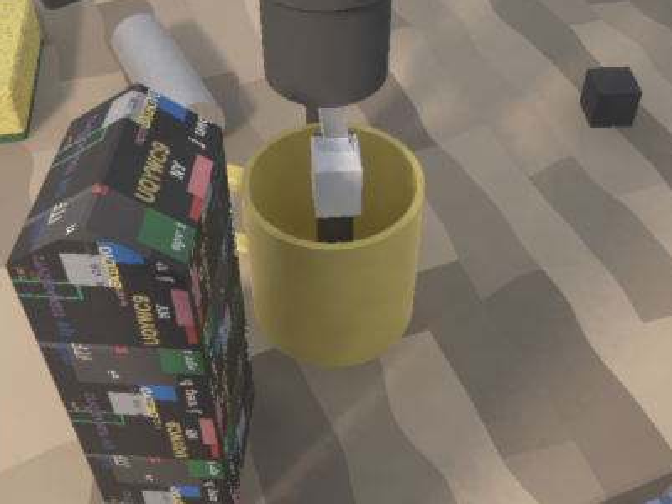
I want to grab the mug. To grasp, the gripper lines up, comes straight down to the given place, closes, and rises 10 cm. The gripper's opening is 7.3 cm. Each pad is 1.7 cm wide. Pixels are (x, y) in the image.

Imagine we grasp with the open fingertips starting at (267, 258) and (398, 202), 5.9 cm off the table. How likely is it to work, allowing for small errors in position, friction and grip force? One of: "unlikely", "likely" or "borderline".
unlikely
